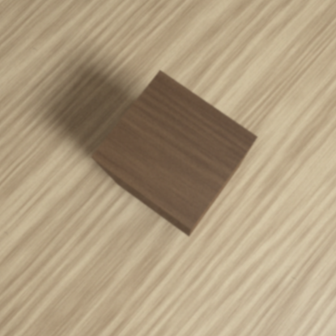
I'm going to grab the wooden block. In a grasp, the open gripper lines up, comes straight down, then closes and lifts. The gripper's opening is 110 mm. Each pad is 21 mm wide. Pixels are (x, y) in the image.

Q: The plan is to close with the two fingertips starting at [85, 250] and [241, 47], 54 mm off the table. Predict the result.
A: It's held firmly, and lifts cleanly.
